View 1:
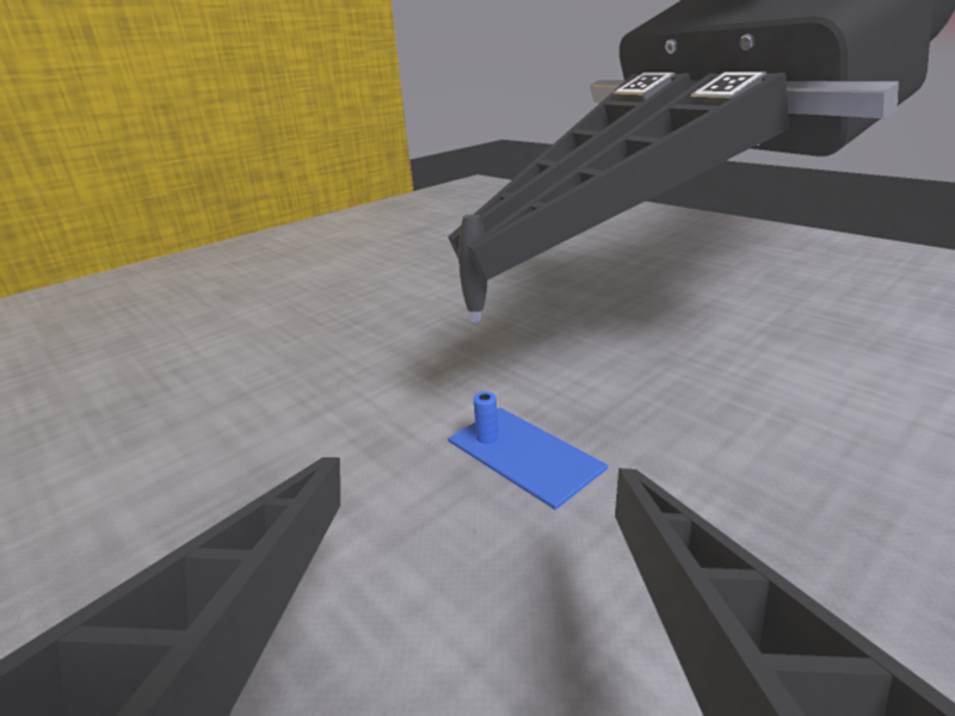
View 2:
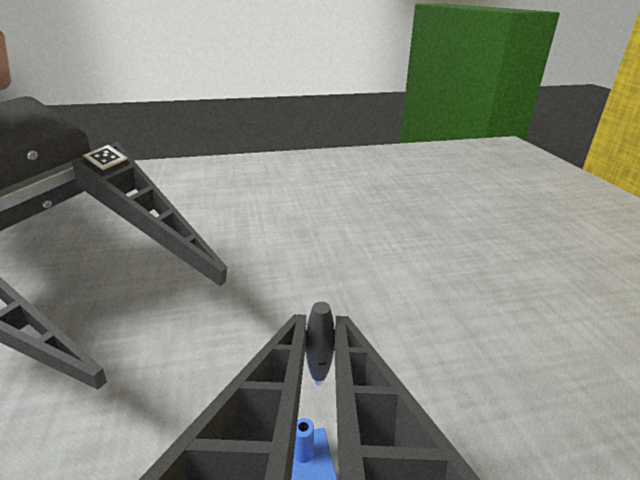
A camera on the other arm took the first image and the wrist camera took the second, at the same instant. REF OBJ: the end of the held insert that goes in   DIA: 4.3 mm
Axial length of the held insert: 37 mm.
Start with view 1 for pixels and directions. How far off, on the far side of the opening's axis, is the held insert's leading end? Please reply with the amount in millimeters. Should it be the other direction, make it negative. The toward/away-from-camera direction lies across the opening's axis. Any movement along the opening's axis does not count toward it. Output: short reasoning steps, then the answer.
View 1: tip at [475, 321], opening at [484, 397]
View 2: tip at [318, 383], opening at [303, 426]
Let g be the gap along the axis, d the offset away from view 1's camera, and s the offset to the right in view 1
s ≈ -1.3 mm
In view 1 it looks 27.0 mm out along the axis: 0.84 g + 0.54 d = 27.0
In view 2 it looks 5.8 mm across the axis (right is positive): 0.85 d - 0.53 s = 5.8
Solving: g = 28.3 mm, d = 6.0 mm
Final answer: 6.0
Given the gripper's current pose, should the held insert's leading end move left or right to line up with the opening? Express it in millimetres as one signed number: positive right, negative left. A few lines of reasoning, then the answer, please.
Tip at [475, 321], opening at [484, 397]
Gap along the axis ≈ 28.3 mm
Pushed straight in, it lands at [480, 388]
Its miss has a component of 3.4 px left
Scale that way ≈ 2.67 px/mm
Offset = 3.4 / 2.67 = 1.3 mm
Final answer: 1.3
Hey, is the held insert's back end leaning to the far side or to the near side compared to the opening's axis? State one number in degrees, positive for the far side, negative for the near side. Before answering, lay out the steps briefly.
Tip at [475, 321]
30 mm back along its center line: [472, 238]
If it were straight, that would be at [470, 239]
The difference has a component of 0.9 px to the far side
At about 0.92 px/mm, that's 0.9 / 0.92 = 1.0 mm
Its back end leans asin(1.0 / 30) = 2° that way, so its tip points to the near side
Final answer: 2
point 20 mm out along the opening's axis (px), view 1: [481, 349]
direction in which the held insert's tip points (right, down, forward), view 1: [0.04, 0.89, 0.45]
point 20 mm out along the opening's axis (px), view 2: [302, 393]
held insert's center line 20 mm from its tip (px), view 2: [320, 345]
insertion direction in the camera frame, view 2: [-0.01, 0.85, 0.52]
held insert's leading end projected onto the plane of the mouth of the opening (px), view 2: [318, 430]
